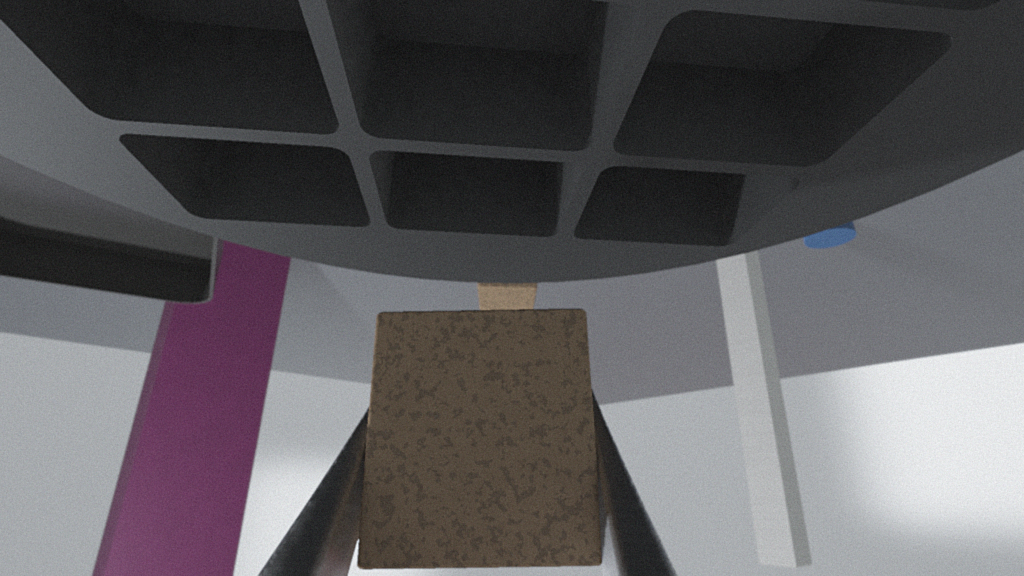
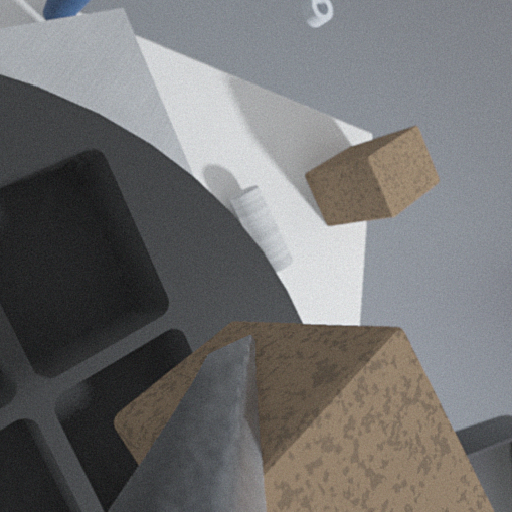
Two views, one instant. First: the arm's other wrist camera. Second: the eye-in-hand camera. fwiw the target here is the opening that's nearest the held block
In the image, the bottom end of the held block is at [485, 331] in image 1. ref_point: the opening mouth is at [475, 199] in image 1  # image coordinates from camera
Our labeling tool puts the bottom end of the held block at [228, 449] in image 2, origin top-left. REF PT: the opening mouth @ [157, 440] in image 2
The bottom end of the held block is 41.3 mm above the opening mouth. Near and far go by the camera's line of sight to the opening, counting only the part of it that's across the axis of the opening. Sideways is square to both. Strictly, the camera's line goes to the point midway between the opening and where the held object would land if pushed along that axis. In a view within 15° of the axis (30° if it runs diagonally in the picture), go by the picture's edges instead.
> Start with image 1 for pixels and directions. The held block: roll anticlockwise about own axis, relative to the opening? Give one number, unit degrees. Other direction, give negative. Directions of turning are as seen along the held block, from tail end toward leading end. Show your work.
Across its leading end, its midline runs from [394, 332] to [576, 329]
Matched to the opening, that would run from [392, 330] to [575, 332]
So it's rolled about 6° anticlockwise
Answer: 6

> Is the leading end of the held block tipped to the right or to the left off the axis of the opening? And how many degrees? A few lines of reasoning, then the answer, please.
Leading end at [485, 331]
50 mm back along its center line: [484, 515]
If it were straight, that would be at [479, 516]
The difference has a component of 5.3 px to the right
At about 3.84 px/mm, that's 5.3 / 3.84 = 1.4 mm
Its tail end leans asin(1.4 / 50) = 2° that way, so its leading end points to the left
Answer: Left, 2°

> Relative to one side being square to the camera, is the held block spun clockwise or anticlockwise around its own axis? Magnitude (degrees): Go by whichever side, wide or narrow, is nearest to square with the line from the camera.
Anticlockwise, 3°

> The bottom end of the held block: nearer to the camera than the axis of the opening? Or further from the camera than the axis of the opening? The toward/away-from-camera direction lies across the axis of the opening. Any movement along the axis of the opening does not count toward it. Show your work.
Image 1: leading end at [485, 331], opening at [475, 199]
Image 2: leading end at [228, 449], opening at [157, 440]
Let g be the gap along the axis, d the offset away from image 1's camera, and s the offset to the right in image 1
s ≈ 4.5 mm
In image 1 it looks 37.9 mm out along the axis: 0.86 g + 0.51 d - 0.01 s = 37.9
In image 2 it looks -6.4 mm across the axis (down is positive): -0.88 d - 0.48 s = -6.4
Solving: g = 41.3 mm, d = 4.8 mm
Answer: Further
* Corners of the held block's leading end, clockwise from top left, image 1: [377, 311], [584, 308], [570, 346], [407, 349]
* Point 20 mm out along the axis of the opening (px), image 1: [472, 257]
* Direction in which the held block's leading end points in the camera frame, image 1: [-0.02, -0.94, 0.35]
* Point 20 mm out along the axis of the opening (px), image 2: [185, 455]
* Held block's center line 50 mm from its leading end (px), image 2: [364, 506]
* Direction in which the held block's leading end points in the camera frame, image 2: [-0.58, 0.14, 0.81]
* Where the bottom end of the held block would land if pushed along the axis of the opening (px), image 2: [164, 418]
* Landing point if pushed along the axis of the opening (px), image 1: [489, 208]

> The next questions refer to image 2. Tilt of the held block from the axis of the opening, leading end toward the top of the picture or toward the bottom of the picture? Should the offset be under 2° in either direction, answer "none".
none

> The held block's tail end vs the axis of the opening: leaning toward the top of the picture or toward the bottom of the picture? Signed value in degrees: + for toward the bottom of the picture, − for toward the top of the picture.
-1

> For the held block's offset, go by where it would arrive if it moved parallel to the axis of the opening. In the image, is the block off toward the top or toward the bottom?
Top
